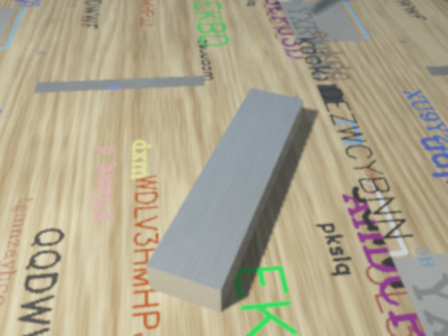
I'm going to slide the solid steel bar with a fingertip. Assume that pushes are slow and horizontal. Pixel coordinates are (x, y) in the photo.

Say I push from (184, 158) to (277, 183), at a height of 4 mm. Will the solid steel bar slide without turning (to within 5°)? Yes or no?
No
